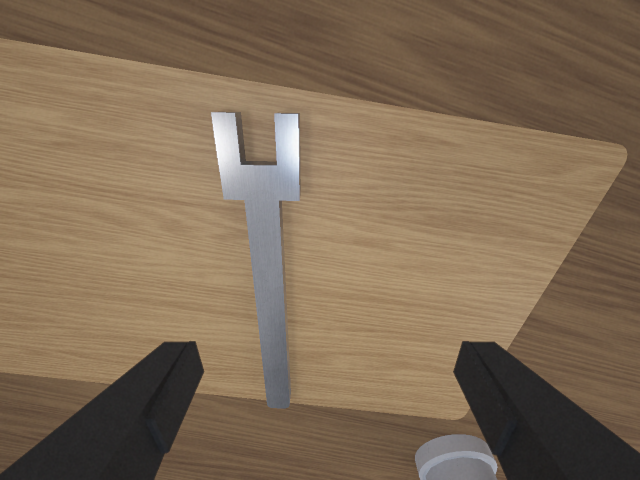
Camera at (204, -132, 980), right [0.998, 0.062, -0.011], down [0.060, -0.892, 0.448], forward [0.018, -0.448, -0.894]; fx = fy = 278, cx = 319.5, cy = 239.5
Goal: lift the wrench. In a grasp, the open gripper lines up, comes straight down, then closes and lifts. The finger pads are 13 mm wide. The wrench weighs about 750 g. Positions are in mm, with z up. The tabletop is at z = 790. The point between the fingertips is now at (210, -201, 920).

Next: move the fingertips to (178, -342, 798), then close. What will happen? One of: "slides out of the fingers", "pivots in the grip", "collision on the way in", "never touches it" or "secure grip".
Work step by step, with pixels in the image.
Open fingertips: (237, 353) and (321, 353)
Their height above the table: 8 mm
Way in: clear.
The fingers overlap it by 5 mm from their tips.
Width at the pads: 22 mm
Once gripped, the pads press on it head-on.
Weight: about 750 g
Center of mass: (270, 283), 77 mm horizontally from the middle of where it's gripped
That's more twist than the pads can resist.
Answer: pivots in the grip
